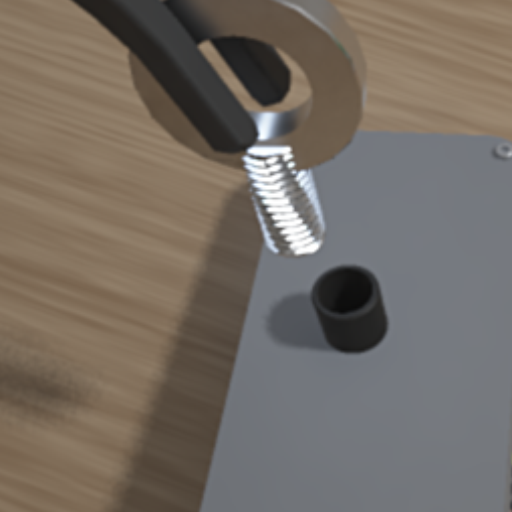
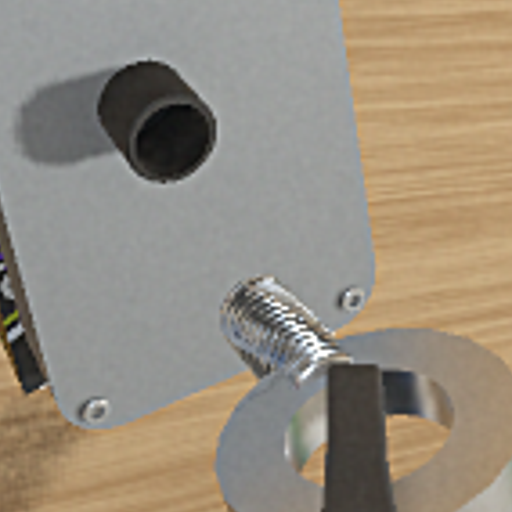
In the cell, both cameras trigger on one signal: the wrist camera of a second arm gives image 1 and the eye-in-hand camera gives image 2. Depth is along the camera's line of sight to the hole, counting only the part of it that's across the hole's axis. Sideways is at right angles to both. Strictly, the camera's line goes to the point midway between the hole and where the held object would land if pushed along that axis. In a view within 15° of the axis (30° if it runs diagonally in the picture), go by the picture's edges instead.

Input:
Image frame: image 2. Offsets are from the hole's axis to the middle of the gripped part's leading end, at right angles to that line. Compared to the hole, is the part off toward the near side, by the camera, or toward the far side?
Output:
Toward the far side, 8.3 mm.
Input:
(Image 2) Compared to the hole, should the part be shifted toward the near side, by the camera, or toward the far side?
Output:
Toward the near side, 8.3 mm.
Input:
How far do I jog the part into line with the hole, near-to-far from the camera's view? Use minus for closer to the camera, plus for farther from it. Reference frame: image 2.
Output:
-8.3 mm
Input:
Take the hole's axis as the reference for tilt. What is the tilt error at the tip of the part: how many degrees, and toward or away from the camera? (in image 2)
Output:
6° away from the camera
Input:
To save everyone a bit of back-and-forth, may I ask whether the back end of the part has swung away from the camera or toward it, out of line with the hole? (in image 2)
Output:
Toward
